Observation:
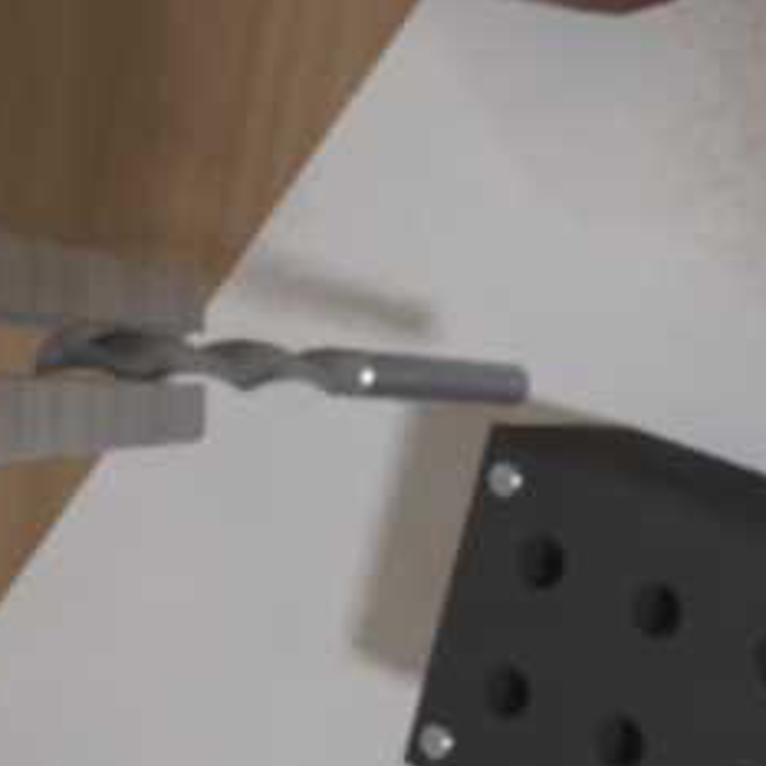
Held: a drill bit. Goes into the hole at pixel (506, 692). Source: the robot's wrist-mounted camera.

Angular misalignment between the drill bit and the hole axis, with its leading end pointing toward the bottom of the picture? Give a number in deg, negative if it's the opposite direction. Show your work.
Leading end at (514, 385)
50 mm back along its center line: (205, 363)
If it were straight, that would be at (202, 366)
The difference has a component of 3.3 px toward the top of the picture
At about 11.01 px/mm, that's 3.3 / 11.01 = 0.3 mm
Its rear end leans asin(0.3 / 50) = 0° that way
Answer: 0

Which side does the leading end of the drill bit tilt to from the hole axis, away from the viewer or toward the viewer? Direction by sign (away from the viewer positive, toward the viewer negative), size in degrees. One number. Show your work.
Leading end at (514, 385)
50 mm back along its center line: (205, 363)
If it were straight, that would be at (202, 366)
The difference has a component of 3.3 px toward the viewer
At about 8.49 px/mm, that's 3.3 / 8.49 = 0.4 mm
Its rear end leans asin(0.4 / 50) = 0° that way
Answer: 0

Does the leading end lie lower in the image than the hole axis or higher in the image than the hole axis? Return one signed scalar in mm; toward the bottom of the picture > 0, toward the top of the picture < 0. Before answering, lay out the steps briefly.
Leading end at (514, 385), hole at (506, 692)
Gap along the axis ≈ 5.4 mm
Pushed straight in, it lands at (539, 386)
Its miss has a component of 301.3 px toward the top of the picture
Scale that way ≈ 8.19 px/mm
Offset = 301.3 / 8.19 = 36.8 mm
Answer: -36.8

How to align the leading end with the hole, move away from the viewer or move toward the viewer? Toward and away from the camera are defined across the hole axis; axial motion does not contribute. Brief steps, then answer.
Leading end at (514, 385), hole at (506, 692)
Gap along the axis ≈ 5.4 mm
Pushed straight in, it lands at (539, 386)
Its miss has a component of 60.7 px toward the viewer
Scale that way ≈ 6.9 px/mm
Offset = 60.7 / 6.9 = 8.8 mm
Answer: away

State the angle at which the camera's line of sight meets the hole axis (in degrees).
35 degrees

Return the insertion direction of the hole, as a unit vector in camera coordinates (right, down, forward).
[0.42, 0.00, 0.91]

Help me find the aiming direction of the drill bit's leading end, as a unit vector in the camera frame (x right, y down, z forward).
[0.41, 0.01, 0.91]

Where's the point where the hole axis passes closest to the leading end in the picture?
(480, 698)
